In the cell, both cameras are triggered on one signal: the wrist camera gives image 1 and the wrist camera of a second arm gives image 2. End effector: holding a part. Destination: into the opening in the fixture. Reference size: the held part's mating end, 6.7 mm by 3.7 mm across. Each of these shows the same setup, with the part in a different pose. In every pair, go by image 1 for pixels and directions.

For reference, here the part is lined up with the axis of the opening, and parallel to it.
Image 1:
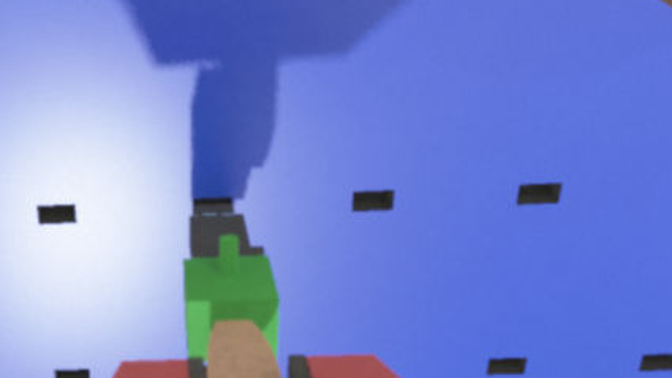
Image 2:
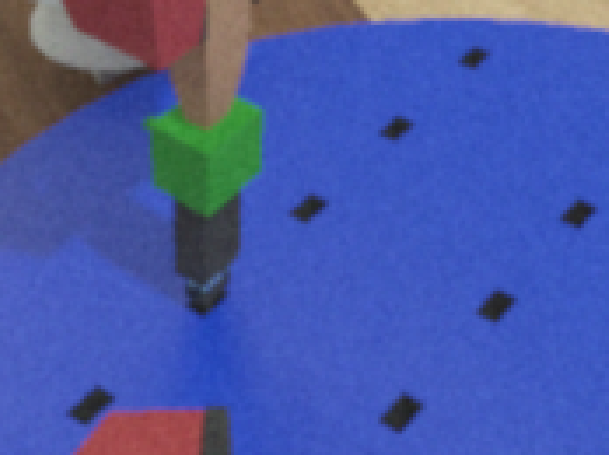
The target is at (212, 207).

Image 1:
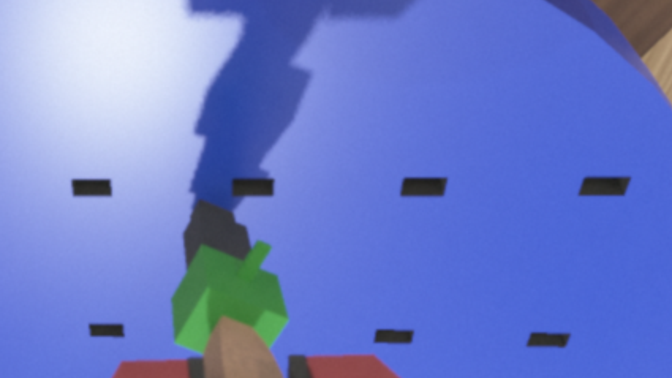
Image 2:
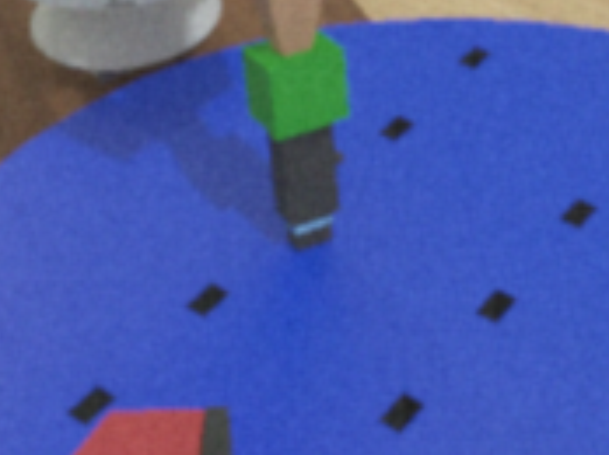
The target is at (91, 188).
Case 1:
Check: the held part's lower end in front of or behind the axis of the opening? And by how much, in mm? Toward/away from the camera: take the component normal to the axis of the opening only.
3.2 mm behind

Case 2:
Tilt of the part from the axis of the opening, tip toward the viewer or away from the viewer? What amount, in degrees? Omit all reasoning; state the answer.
13 degrees away

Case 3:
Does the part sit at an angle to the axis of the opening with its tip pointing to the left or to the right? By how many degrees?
3 degrees left

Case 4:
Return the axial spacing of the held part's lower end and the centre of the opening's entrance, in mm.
0.6
